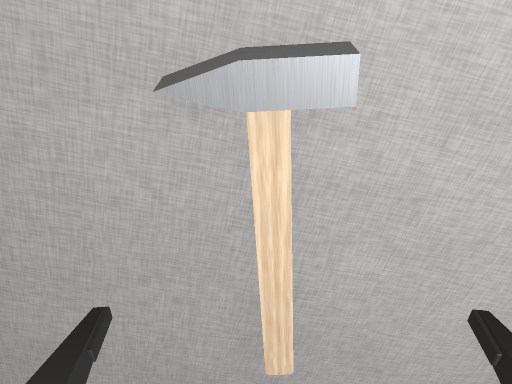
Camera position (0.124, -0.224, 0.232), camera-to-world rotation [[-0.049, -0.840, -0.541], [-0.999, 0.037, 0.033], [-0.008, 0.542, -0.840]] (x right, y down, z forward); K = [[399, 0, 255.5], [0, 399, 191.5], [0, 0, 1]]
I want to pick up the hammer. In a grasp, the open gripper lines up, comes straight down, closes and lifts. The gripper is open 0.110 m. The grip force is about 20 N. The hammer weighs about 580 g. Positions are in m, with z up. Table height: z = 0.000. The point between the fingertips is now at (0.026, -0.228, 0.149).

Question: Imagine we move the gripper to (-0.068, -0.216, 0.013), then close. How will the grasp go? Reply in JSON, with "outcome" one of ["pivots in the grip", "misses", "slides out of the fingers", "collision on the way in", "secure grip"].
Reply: {"outcome": "pivots in the grip"}

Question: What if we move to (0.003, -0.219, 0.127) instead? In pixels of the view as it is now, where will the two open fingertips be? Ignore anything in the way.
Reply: (120, 305) and (405, 308)
